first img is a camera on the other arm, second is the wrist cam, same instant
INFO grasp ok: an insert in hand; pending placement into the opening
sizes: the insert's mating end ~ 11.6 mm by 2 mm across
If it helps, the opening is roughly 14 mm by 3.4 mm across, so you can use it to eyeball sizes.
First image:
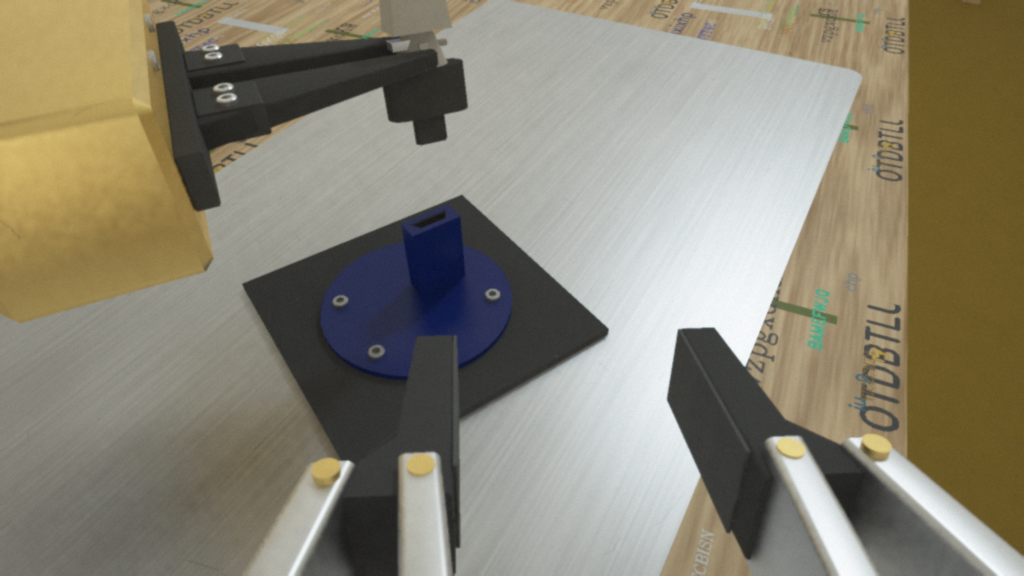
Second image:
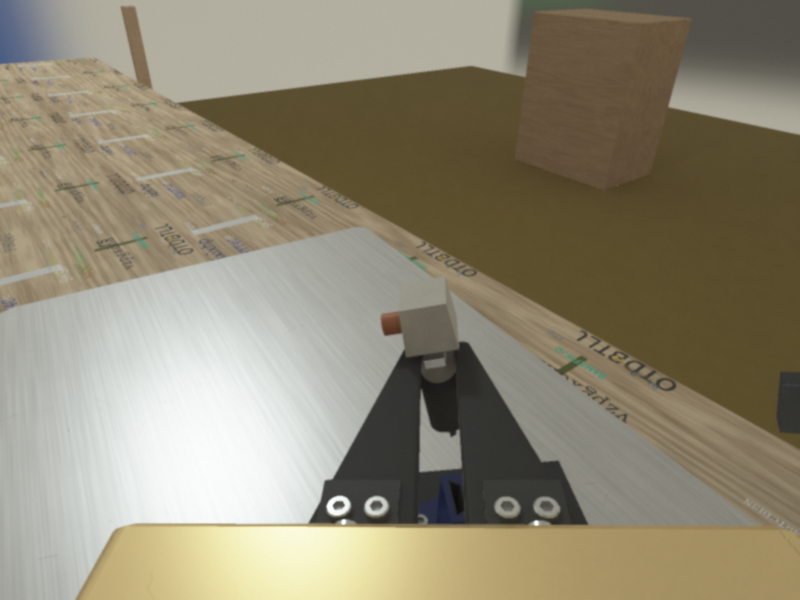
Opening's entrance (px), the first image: (430, 219)
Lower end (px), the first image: (432, 142)
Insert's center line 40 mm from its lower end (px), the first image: (414, 18)
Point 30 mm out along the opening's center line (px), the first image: (422, 149)
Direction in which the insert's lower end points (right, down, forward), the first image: [0.08, 0.86, 0.50]
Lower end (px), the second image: (453, 425)
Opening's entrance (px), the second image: (458, 496)
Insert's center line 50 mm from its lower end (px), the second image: (423, 298)
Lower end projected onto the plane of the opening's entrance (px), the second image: (447, 484)
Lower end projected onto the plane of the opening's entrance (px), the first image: (440, 210)
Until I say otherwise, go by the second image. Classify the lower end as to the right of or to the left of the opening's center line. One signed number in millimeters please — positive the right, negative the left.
-4.2
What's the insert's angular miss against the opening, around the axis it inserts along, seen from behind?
9.4 degrees clockwise
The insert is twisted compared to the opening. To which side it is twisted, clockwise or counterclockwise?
Clockwise
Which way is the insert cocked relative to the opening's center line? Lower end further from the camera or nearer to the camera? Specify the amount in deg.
Nearer, 0.3°
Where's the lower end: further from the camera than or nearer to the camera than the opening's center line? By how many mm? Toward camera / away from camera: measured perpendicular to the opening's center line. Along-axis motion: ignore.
Further, 4.7 mm
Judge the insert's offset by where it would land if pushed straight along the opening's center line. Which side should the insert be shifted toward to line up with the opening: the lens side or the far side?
the lens side
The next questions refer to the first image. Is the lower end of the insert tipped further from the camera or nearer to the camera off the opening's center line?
Nearer
